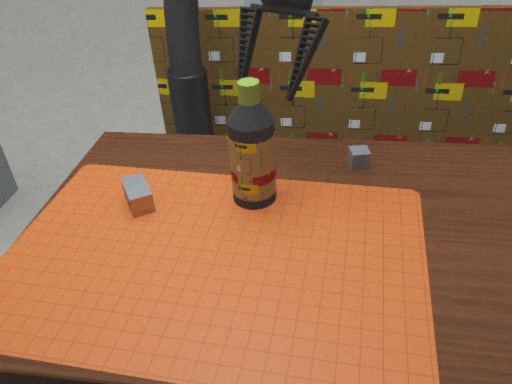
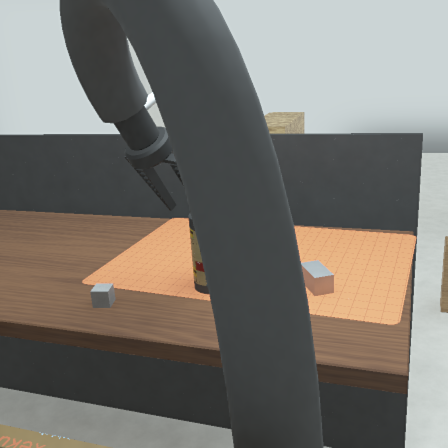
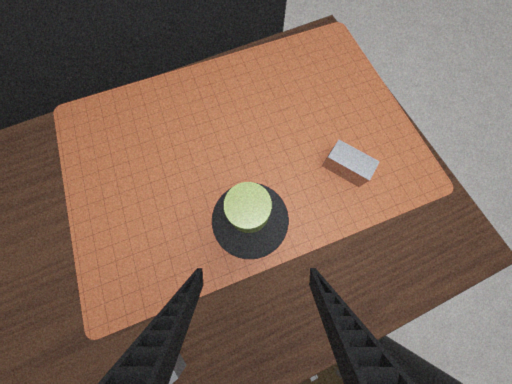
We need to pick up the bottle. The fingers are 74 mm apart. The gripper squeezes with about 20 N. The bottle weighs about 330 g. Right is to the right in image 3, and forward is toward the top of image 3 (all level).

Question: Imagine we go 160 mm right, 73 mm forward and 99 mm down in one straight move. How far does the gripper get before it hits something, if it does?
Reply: About 30 mm
